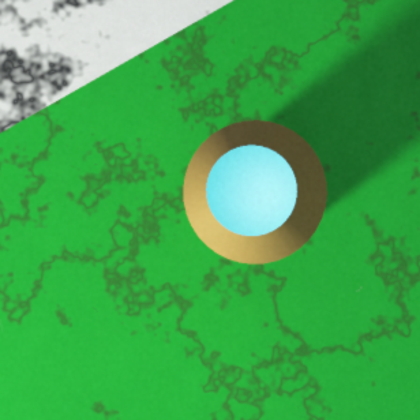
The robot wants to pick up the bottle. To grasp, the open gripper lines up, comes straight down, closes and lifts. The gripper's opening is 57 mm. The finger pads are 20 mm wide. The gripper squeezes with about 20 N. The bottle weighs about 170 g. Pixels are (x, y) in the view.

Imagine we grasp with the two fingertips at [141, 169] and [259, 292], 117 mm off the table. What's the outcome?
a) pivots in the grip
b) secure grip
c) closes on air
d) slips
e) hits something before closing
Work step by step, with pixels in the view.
Way in: clear.
The fingers overlap it by 20 mm from their tips.
They meet a corner or a slope.
That's too steep for friction to hold.
Answer: d
